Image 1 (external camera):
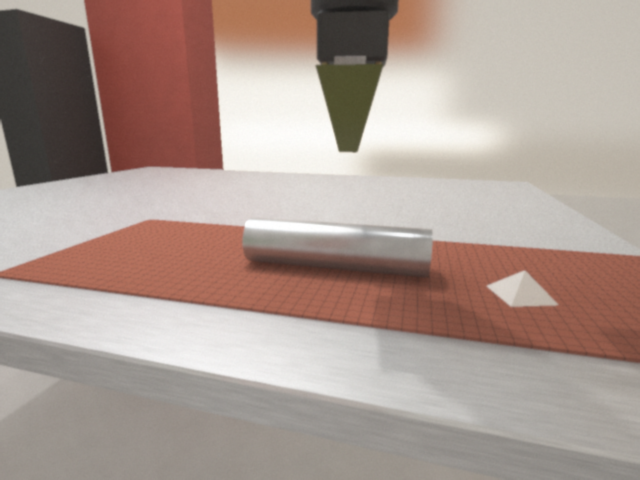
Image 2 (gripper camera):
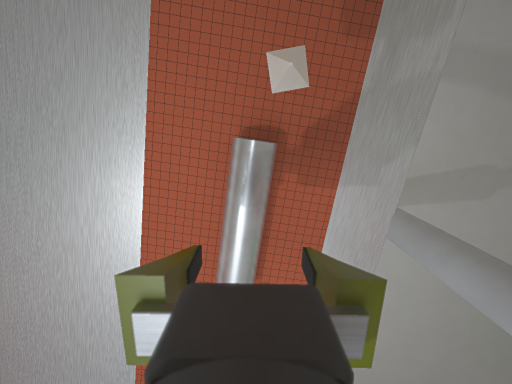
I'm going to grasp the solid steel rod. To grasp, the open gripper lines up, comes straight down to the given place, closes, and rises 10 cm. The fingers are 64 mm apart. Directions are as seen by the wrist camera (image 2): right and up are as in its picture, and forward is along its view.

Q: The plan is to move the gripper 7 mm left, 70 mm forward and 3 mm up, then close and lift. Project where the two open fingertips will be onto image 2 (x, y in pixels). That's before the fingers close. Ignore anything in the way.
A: (211, 231) and (279, 233)

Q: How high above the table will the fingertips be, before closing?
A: 38 mm

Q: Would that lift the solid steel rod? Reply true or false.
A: false

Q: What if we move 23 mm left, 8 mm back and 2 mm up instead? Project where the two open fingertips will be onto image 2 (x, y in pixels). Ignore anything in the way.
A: (161, 255) and (266, 257)

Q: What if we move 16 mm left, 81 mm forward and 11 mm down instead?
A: (205, 243) and (269, 244)
